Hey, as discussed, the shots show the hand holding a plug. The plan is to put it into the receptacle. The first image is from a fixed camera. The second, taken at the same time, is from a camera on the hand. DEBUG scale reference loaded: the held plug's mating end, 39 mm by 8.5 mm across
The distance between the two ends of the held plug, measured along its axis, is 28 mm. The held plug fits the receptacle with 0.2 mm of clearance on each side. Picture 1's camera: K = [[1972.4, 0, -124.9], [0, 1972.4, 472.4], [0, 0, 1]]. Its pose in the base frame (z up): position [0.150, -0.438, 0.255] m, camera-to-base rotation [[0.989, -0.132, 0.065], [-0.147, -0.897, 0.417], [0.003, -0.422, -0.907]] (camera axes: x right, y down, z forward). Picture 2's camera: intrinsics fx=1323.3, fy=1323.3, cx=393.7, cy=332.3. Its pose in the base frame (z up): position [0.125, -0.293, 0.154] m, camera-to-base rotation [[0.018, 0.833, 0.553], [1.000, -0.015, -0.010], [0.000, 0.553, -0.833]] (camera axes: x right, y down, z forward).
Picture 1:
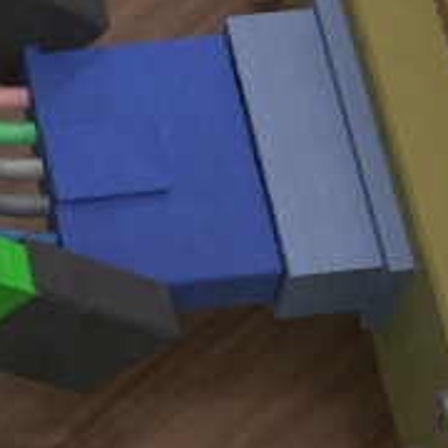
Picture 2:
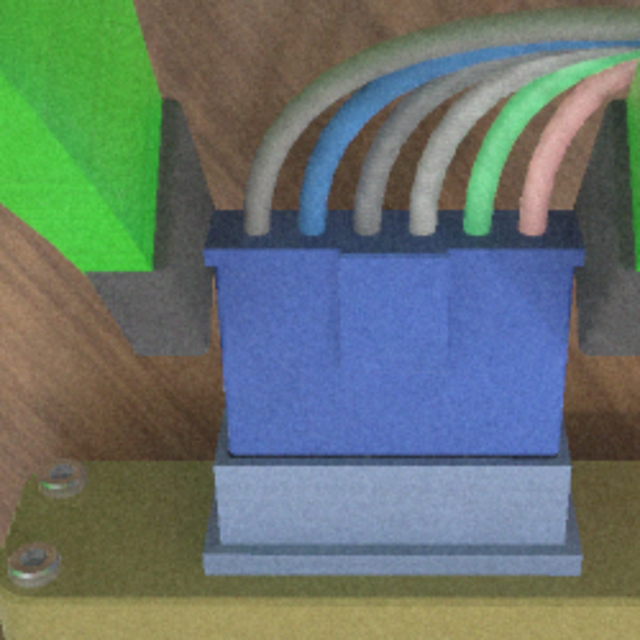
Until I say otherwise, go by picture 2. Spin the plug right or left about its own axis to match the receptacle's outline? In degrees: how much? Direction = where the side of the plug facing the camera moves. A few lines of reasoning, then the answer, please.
Across its leading end, its midline runs from (232, 434) to (555, 434)
Matched to the receptacle, that would run from (232, 434) to (555, 434)
So it's rolled about 0°
Final answer: 0°

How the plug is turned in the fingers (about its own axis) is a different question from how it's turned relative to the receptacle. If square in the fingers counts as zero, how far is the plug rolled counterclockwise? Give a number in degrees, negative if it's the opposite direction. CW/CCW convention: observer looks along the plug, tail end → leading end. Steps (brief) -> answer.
Across its leading end, its midline runs from (232, 434) to (555, 434)
Square in the fingers, that would run from (232, 434) to (555, 434)
So it's rolled about 0°
Final answer: 0
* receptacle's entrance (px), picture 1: (249, 166)
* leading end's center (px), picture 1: (248, 165)
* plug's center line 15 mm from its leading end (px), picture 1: (140, 177)
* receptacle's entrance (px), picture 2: (392, 435)
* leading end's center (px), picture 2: (394, 434)
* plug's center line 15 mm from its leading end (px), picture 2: (394, 330)
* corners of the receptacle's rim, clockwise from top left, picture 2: (233, 412), (552, 413), (559, 458), (225, 458)
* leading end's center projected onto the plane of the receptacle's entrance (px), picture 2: (394, 435)
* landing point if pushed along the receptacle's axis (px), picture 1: (249, 165)
